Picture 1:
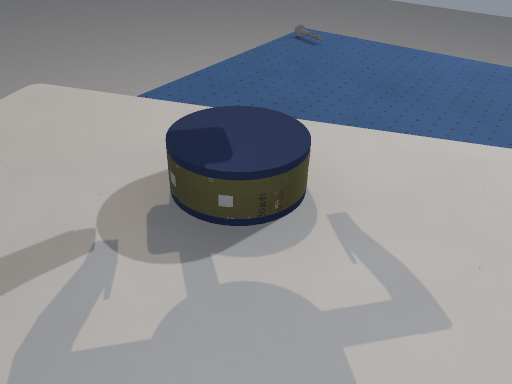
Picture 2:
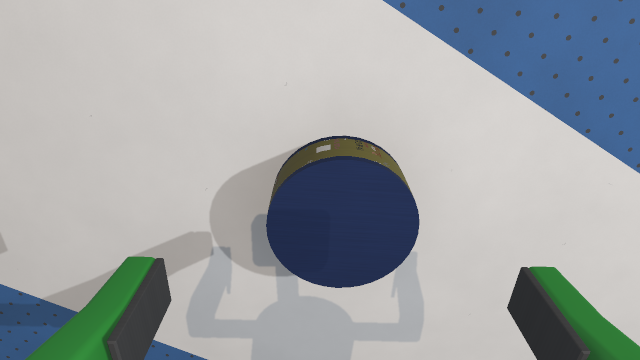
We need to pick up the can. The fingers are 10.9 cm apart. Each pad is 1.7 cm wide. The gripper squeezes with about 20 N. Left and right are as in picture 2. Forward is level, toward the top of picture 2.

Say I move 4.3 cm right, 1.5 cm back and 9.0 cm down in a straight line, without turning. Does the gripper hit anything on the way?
Yes.
